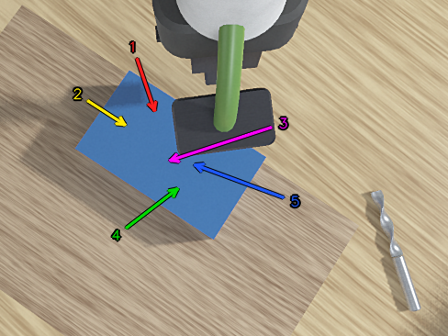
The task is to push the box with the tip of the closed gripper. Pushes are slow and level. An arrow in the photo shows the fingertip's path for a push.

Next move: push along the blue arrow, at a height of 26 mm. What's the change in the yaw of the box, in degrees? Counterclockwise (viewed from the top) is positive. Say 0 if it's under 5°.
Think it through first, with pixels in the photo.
The push goes from (282, 197) to (195, 165).
In the photo, it goes mostly left.
The center of mass is at (172, 156).
The push's line passes through the center of mass.
Pushing left, through the center of mass, slides it with almost no turn.
Answer: 0
